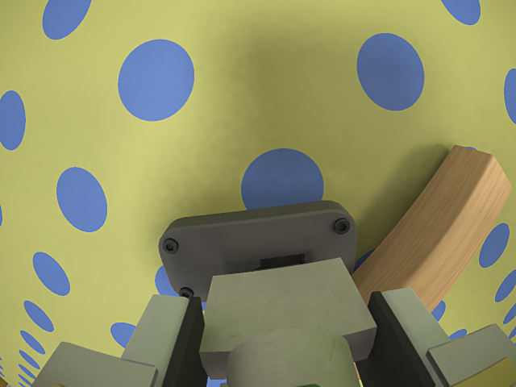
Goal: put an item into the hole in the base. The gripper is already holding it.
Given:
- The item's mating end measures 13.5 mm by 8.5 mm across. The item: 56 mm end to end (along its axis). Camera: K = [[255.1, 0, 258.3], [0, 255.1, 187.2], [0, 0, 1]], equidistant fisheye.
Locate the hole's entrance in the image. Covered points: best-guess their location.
(283, 268)
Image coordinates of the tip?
(277, 269)
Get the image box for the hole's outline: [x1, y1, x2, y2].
[260, 254, 305, 281]
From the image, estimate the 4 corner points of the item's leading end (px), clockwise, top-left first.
(263, 265), (288, 261), (290, 273), (265, 277)
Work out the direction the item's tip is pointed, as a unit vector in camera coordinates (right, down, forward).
[-0.01, -0.29, 0.96]
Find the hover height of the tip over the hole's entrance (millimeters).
0.2
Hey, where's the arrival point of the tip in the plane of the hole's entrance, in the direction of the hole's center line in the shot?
(277, 269)
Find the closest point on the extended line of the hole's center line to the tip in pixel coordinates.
(284, 269)
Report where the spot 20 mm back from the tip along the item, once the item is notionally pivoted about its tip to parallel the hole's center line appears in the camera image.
(282, 314)
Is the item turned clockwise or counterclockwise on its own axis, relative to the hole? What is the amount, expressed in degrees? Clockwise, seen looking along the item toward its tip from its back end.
1° counterclockwise
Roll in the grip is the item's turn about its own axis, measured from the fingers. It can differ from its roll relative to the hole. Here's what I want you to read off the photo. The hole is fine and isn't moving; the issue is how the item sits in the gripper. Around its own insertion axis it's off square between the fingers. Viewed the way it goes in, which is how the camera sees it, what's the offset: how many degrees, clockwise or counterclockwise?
9 degrees counterclockwise
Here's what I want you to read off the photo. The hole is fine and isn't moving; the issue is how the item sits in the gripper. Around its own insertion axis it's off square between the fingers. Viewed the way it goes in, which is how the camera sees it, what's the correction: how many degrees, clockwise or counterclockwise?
9 degrees clockwise
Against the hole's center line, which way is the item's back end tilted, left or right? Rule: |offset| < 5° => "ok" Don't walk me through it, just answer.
ok
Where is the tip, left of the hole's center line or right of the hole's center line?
left
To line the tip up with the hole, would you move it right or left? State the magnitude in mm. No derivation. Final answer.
2.1 mm right
